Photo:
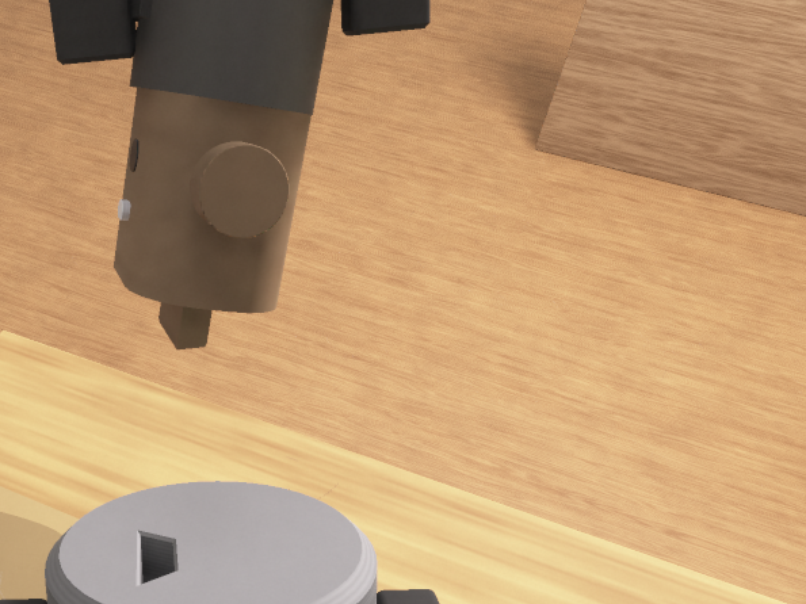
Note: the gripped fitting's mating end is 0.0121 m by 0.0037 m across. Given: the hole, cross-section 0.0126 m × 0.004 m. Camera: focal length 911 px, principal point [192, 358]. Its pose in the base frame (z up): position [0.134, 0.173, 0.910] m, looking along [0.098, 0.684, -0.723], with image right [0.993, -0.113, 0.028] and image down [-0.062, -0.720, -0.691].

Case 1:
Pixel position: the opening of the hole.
[156, 555]
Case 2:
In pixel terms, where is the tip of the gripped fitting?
[183, 336]
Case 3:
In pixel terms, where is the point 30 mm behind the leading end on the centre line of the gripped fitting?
[226, 57]
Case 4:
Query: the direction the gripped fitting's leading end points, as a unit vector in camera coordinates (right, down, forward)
[-0.15, 0.95, 0.27]
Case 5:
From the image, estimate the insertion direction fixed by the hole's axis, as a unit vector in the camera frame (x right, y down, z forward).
[0.03, 0.96, 0.27]
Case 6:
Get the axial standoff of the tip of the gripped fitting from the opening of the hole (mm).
27 mm
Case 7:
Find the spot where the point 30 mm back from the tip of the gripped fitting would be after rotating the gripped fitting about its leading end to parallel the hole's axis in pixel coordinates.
[172, 54]
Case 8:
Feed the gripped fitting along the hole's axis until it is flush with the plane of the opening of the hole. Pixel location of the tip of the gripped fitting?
[191, 554]
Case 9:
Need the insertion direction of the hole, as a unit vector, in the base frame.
[0.00, -0.51, -0.86]
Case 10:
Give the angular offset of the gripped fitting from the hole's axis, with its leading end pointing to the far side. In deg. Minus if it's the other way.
1
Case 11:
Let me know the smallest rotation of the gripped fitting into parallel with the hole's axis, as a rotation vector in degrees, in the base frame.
[-1, -9, 5]
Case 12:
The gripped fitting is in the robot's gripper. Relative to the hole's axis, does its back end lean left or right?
right
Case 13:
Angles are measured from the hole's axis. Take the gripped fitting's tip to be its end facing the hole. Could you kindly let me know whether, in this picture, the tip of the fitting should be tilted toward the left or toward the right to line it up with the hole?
The tip should be tilted toward the right.
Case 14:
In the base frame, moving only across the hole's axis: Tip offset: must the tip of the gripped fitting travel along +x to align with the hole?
no
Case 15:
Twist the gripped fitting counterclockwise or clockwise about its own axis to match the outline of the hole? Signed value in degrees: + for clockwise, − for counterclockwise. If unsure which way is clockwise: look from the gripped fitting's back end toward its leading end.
9
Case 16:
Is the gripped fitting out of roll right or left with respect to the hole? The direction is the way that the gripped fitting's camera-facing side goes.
right
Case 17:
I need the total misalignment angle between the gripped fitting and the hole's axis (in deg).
11°
